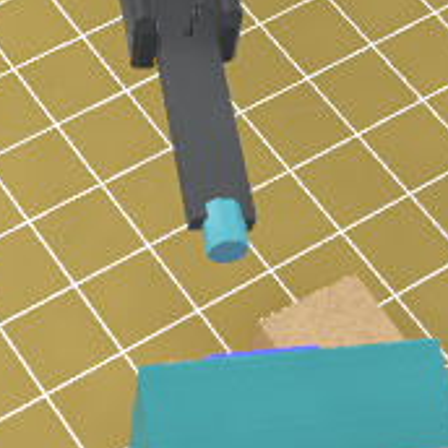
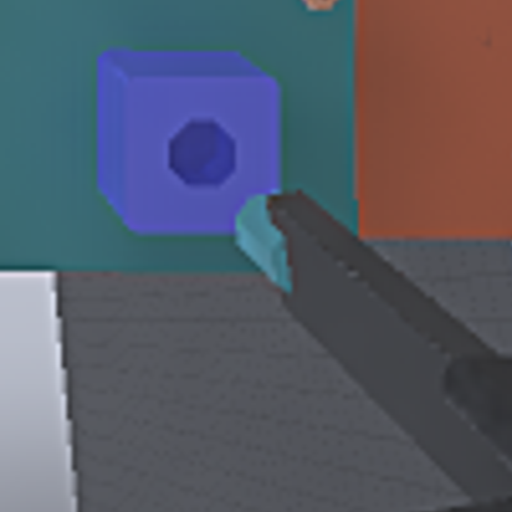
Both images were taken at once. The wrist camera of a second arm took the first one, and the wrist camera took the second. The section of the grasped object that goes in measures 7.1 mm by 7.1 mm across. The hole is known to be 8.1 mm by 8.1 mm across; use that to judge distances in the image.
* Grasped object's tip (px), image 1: [228, 252]
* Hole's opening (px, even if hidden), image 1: [255, 376]
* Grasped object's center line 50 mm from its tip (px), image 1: [183, 32]
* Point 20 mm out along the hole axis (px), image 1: [234, 272]
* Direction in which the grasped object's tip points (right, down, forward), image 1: [0.10, 0.84, -0.53]
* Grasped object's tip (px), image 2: [268, 225]
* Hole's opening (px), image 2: [202, 154]
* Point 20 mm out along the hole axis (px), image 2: [269, 220]
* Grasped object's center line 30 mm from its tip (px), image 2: [425, 372]
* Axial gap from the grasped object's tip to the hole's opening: 23.4 mm
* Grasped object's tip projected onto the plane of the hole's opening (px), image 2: [190, 148]
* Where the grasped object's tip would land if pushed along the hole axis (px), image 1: [252, 373]
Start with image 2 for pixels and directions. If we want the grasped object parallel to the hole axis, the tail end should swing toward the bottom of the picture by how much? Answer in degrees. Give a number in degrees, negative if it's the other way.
0
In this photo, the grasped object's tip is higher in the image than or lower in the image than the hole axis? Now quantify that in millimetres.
Higher, 0.8 mm
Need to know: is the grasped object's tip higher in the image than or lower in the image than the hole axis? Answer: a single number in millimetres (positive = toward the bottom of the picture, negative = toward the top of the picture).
-0.8
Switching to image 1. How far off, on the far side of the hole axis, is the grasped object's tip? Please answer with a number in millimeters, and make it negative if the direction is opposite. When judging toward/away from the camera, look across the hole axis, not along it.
-1.6
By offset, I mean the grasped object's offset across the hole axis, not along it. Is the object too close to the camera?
Yes.
